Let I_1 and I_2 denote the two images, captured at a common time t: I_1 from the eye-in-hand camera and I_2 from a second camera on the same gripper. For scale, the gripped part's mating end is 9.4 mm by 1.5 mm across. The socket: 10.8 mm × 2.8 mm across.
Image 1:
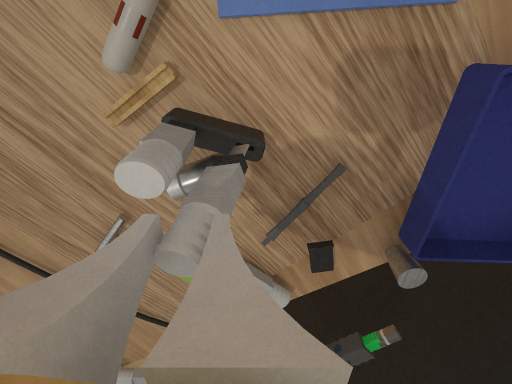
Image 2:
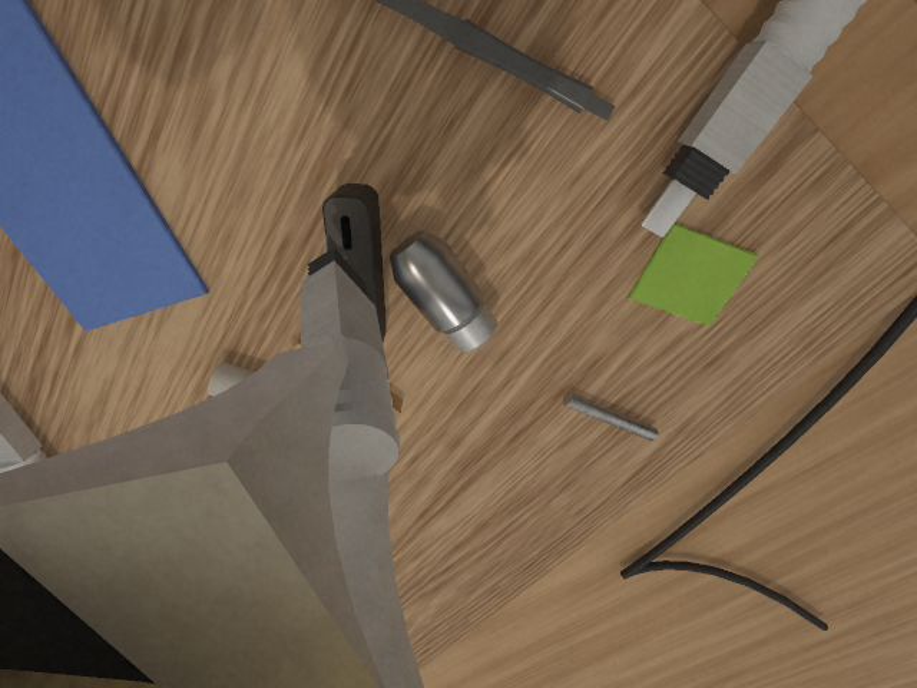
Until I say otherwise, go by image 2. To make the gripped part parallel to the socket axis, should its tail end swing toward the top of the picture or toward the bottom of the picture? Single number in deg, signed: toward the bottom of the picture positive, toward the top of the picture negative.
-10.9

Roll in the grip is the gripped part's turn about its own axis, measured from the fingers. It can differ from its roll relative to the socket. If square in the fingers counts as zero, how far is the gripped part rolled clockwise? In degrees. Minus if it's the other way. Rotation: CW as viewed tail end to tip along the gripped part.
-17.1

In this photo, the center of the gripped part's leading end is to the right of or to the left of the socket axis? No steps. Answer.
left

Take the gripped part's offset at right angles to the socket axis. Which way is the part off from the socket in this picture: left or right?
left

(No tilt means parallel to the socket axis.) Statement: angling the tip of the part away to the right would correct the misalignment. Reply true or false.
true

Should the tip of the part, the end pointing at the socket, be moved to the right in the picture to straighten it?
Yes

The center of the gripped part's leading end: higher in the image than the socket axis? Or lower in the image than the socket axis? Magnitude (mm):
2 mm lower

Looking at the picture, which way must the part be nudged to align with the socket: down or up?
Up

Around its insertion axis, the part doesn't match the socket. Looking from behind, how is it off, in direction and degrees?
Counter-clockwise by 31.2°

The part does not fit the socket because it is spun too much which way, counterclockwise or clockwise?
counterclockwise
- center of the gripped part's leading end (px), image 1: [241, 146]
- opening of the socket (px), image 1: [245, 147]
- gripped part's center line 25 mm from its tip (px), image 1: [226, 173]
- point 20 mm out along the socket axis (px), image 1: [243, 161]
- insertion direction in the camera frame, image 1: [0.00, -0.50, 0.87]
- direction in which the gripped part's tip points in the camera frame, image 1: [0.24, -0.64, 0.73]
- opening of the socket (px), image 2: [346, 233]
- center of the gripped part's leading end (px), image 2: [335, 246]
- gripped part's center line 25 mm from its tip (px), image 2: [339, 293]
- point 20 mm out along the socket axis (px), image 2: [330, 255]
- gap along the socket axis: 6 mm
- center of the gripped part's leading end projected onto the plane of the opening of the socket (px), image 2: [339, 240]
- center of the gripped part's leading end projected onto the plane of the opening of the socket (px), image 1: [242, 142]
